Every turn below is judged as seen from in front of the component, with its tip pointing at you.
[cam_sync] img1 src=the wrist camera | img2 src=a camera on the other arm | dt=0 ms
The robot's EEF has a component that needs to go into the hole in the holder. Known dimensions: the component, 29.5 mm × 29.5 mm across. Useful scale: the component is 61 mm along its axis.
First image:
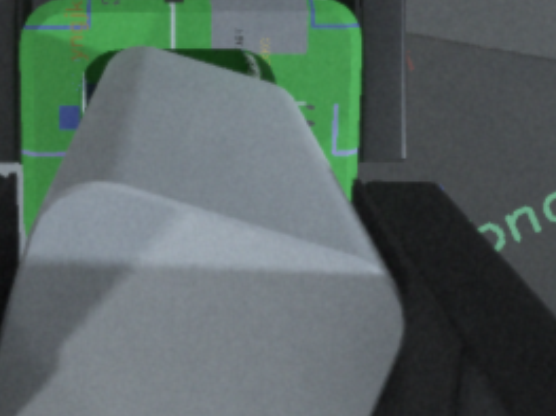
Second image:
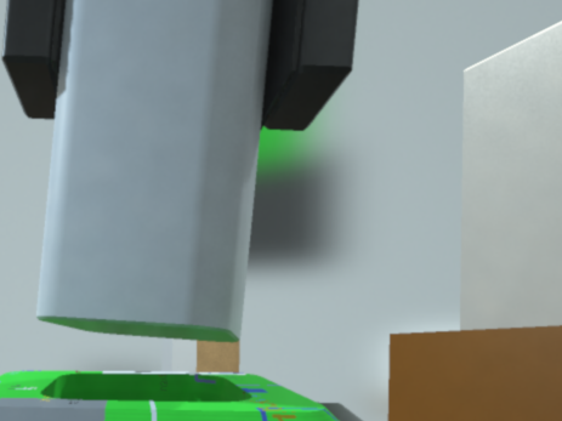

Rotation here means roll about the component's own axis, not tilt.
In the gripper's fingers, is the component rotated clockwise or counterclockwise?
counterclockwise
